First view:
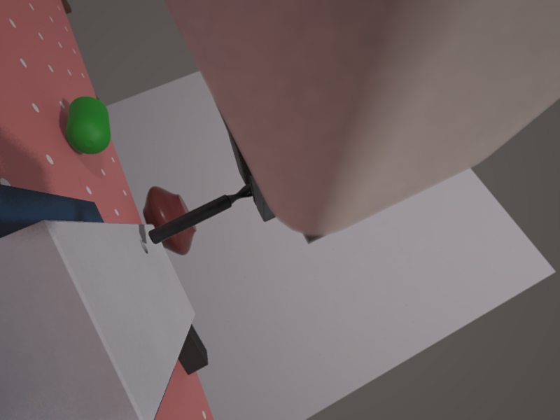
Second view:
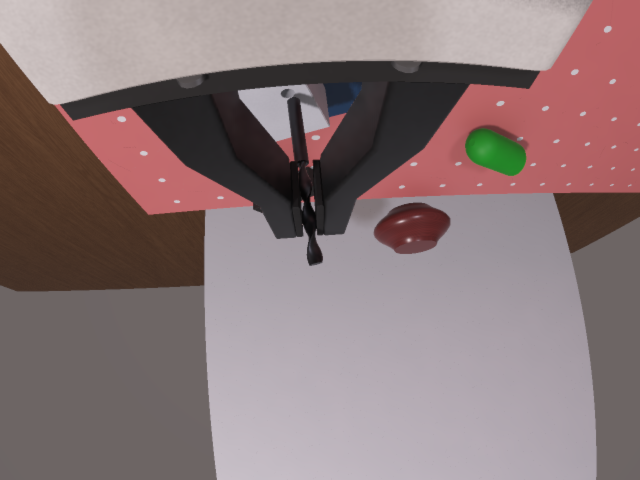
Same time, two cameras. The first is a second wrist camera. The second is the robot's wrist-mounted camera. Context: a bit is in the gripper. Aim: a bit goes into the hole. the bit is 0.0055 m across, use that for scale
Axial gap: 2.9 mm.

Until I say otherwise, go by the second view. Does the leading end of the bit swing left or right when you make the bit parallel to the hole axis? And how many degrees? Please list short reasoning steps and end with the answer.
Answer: Leading end at (293, 100)
50 mm back along its center line: (308, 210)
If it were straight, that would be at (301, 208)
The difference has a component of 7.3 px right
At about 2.82 px/mm, that's 7.3 / 2.82 = 2.6 mm
Its back end leans asin(2.6 / 50) = 3° that way, so its leading end points left
Final answer: right, 3°
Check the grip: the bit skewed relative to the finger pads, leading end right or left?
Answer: left
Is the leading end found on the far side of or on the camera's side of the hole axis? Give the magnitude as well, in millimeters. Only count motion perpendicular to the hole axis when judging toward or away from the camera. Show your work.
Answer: The second view: leading end at (293, 100), hole at (288, 93)
The first view: leading end at (151, 238), hole at (144, 245)
Let g be the gap along the axis, d the offset away from the second view's camera, and s the offset to the right in the second view
s ≈ 2.1 mm
In the second view it looks 2.9 mm out along the axis: 0.74 g + 0.67 d - 0.01 s = 2.9
In the first view it looks 3.3 mm out along the axis: 0.97 g + 0.21 d + 0.09 s = 3.3
Solving: g = 3.0 mm, d = 1.1 mm
Final answer: far side, 1.1 mm
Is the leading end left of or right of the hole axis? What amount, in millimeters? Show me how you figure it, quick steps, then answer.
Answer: Leading end at (293, 100), hole at (288, 93)
Gap along the axis ≈ 2.9 mm
Pushed straight in, it lands at (293, 95)
Its miss has a component of 5.0 px right
Scale that way ≈ 2.39 px/mm
Offset = 5.0 / 2.39 = 2.1 mm
Final answer: right, 2.1 mm
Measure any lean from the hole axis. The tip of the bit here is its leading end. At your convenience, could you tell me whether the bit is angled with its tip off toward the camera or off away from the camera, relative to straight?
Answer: Toward
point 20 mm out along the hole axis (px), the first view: (196, 222)
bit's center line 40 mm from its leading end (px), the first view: (249, 190)
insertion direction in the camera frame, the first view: [-0.89, 0.42, -0.16]
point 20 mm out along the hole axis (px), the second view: (290, 131)
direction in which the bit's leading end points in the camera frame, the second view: [-0.14, -0.95, 0.28]
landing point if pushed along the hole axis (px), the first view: (143, 241)
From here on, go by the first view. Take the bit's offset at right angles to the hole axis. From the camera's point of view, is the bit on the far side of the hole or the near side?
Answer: The far side
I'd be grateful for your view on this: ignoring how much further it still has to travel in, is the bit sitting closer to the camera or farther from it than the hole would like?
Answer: farther
